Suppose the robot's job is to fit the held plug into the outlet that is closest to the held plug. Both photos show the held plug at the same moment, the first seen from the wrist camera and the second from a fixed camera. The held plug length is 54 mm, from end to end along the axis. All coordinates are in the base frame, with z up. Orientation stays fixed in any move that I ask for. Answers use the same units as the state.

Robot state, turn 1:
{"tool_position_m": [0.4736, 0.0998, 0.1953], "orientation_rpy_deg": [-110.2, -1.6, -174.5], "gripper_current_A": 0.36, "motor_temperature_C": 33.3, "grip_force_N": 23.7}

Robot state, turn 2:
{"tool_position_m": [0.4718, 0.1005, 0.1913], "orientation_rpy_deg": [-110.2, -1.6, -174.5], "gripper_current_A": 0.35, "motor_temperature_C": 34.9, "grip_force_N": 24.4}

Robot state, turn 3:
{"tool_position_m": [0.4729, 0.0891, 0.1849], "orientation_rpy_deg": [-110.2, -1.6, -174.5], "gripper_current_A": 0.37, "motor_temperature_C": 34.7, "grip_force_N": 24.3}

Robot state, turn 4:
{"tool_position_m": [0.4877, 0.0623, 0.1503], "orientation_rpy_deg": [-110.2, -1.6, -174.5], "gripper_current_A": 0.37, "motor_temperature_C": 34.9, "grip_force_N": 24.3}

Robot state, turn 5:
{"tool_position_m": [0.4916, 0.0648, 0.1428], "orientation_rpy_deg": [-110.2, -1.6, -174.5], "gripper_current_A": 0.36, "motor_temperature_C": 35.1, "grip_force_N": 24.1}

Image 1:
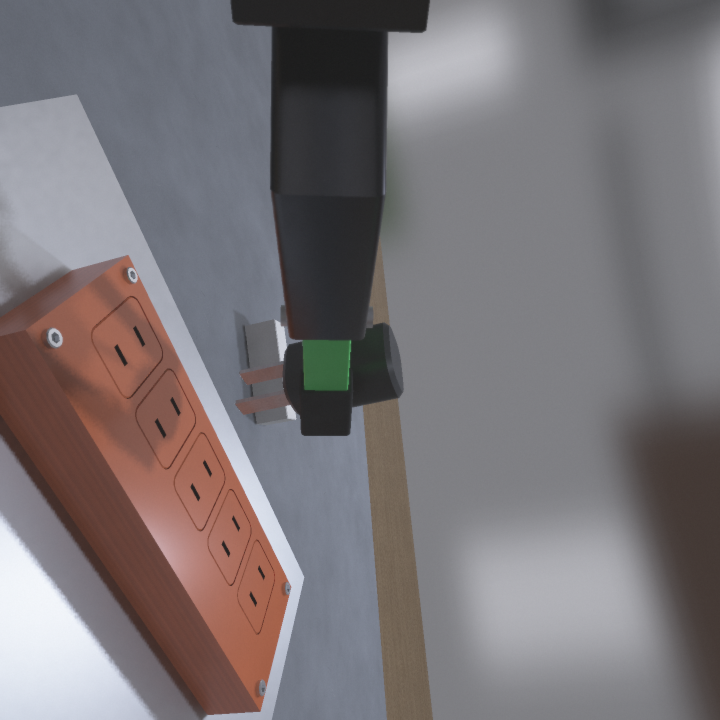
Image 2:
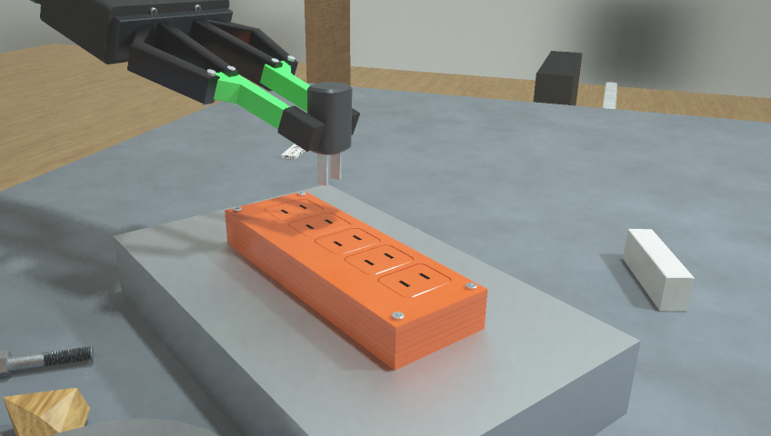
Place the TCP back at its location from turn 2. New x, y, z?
[0.4718, 0.1005, 0.1913]
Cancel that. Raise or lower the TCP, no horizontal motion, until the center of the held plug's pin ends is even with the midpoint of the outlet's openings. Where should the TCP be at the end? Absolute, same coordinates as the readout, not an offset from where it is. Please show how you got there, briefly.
Now at [0.4916, 0.0648, 0.1428]
Move by [0.0000, 0.0000, -0.0243]
x: 0.4916 + 0.0000 = 0.4916
y: 0.0648 + 0.0000 = 0.0648
z: 0.1428 - 0.0243 = 0.1185
So: [0.4916, 0.0648, 0.1185]
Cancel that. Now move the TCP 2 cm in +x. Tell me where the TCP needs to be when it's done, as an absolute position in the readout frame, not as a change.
[0.5116, 0.0648, 0.1428]
